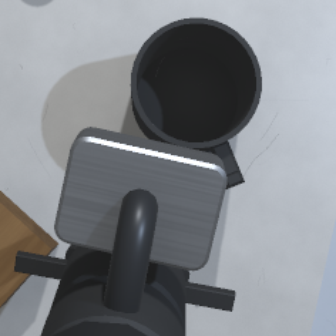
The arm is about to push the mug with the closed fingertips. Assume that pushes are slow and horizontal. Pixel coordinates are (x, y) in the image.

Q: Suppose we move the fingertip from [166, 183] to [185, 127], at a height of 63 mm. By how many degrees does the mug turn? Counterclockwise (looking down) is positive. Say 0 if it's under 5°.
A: 0
